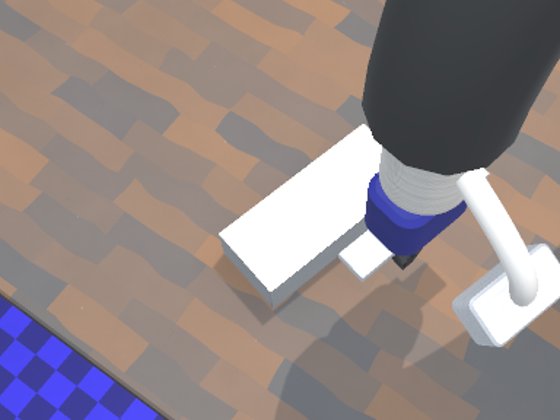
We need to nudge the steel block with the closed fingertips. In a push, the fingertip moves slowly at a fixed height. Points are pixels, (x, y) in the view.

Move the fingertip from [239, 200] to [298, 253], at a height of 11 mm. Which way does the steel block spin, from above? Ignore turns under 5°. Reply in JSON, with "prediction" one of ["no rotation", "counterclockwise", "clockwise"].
{"prediction": "counterclockwise"}
